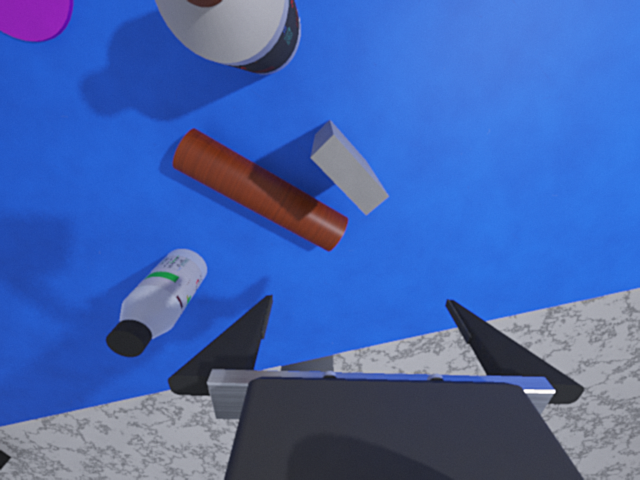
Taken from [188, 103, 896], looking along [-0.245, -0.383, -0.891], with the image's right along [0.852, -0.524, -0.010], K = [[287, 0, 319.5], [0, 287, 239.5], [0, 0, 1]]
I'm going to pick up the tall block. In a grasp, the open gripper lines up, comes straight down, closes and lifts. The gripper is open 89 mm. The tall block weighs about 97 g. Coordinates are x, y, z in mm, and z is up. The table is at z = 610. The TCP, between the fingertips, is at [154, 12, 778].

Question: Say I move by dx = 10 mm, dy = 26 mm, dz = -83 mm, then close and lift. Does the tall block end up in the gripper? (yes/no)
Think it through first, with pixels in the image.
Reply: Open fingertips: [281, 195] and [403, 198]
Their height above the table: 85 mm
Way in: clear.
The fingers overlap it by 24 mm from their tips.
They meet a corner or a slope.
That's too steep for friction to hold.
Answer: no
